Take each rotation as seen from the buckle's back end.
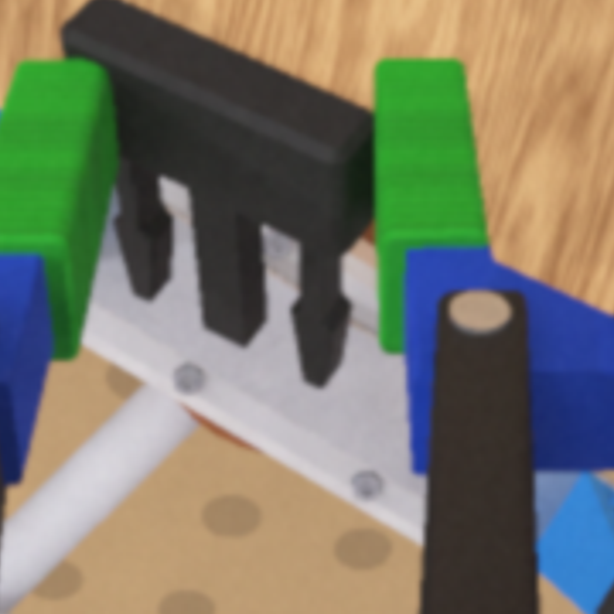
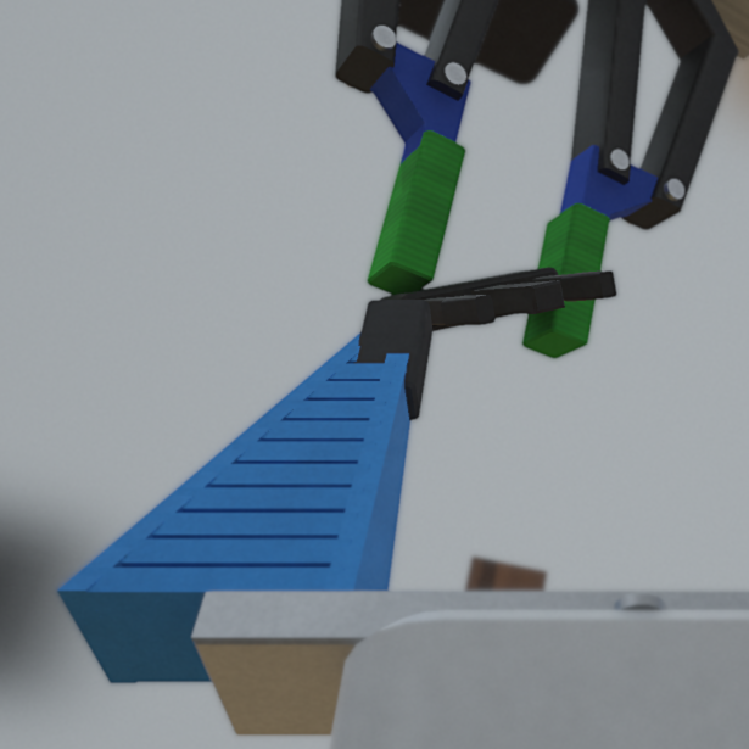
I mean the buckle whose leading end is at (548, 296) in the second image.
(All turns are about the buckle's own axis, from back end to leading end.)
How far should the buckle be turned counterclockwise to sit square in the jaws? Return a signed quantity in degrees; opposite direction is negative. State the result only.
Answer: 31.7
